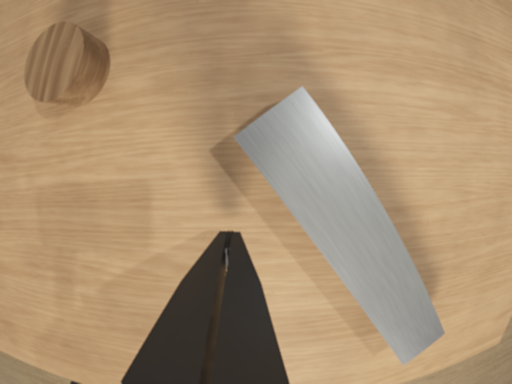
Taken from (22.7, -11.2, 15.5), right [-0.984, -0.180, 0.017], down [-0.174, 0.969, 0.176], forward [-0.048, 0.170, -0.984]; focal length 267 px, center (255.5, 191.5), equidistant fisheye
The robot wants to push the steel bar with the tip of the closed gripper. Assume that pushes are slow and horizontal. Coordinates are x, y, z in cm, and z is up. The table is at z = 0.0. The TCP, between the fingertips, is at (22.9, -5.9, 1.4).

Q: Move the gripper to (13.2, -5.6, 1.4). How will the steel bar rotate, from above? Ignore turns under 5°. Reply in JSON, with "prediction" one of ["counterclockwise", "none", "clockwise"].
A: {"prediction": "none"}
